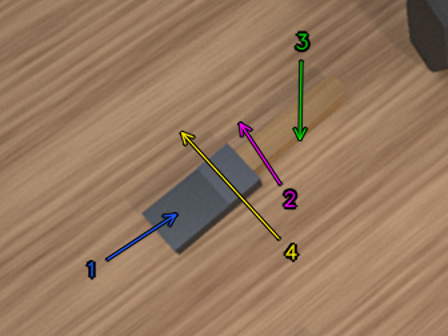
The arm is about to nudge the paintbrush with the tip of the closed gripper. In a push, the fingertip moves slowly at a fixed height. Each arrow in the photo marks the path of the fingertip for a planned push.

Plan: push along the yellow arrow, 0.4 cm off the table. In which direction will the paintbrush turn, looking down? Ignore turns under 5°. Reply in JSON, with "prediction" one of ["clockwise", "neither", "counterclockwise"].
{"prediction": "clockwise"}
